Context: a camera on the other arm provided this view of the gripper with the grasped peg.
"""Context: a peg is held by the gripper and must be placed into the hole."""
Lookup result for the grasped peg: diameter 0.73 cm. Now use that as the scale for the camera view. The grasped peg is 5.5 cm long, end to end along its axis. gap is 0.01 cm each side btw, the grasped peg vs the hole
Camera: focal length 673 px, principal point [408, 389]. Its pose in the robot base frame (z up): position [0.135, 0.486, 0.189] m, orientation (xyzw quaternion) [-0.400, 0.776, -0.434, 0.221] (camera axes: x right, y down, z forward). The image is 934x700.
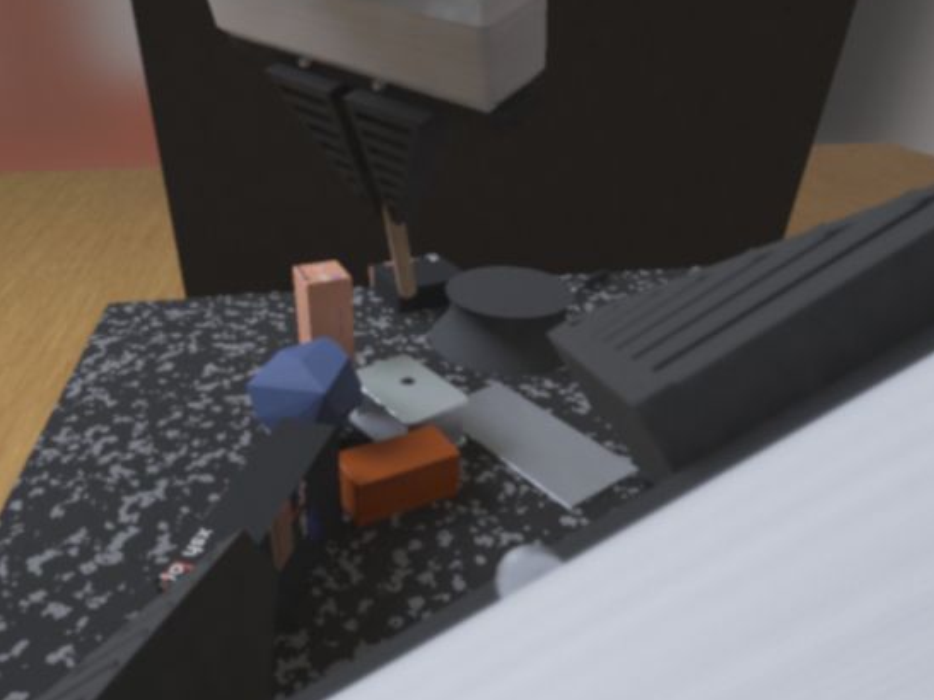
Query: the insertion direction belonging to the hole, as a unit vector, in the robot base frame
[0.00, 0.00, -1.00]
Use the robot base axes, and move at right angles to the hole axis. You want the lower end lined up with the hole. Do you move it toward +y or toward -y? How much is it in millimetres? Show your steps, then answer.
Move to the right ≈ 0.2 mm, along [-0.58, -0.81, 0.00]
Move further from the camera ≈ 0.8 mm, along [0.81, -0.58, 0.00]
y: 0.2 × -0.81 + 0.8 × -0.58 = -0.6 mm
So: 0.6 mm -y
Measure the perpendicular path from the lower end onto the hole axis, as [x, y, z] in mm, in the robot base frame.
[0.5, -0.7, 0.0]
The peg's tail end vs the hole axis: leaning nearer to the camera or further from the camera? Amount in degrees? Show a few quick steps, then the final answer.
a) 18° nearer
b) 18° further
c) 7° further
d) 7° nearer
If it were straight, the peg would be seen about 67° from end-on
It's seen about 49° from end-on
Its tail end leans 67 - 49 = 18° nearer to the camera, so its lower end points further from the camera
So: a
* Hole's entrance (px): [407, 381]
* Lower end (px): [407, 291]
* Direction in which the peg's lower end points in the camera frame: [0.13, 0.64, 0.76]
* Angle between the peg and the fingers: 0°
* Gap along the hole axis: 45.9 mm
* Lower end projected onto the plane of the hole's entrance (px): [407, 382]
